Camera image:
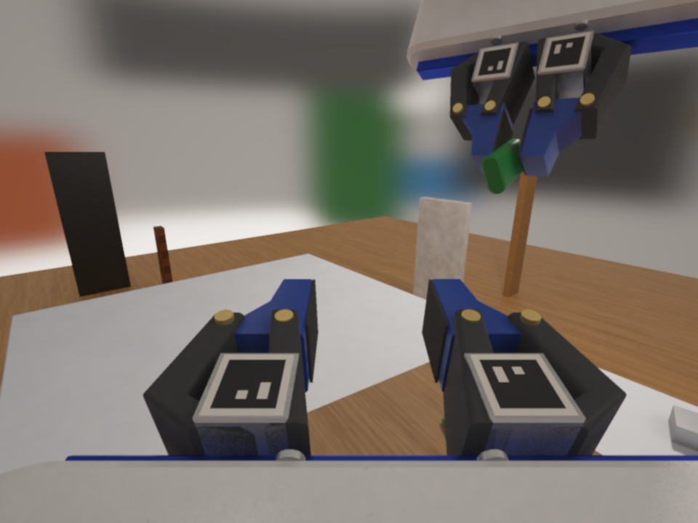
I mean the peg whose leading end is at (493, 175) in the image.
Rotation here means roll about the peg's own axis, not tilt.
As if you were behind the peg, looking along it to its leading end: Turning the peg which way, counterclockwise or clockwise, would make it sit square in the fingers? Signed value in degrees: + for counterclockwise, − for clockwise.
18
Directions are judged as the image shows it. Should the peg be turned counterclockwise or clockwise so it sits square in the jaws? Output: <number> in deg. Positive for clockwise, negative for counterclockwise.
18
